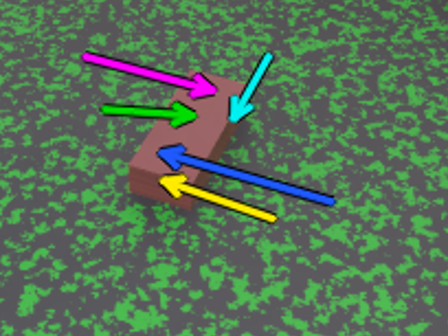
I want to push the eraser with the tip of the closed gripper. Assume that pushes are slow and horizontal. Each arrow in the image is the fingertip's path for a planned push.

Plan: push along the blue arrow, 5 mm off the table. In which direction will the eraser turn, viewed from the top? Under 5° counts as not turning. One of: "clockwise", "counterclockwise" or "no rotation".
clockwise
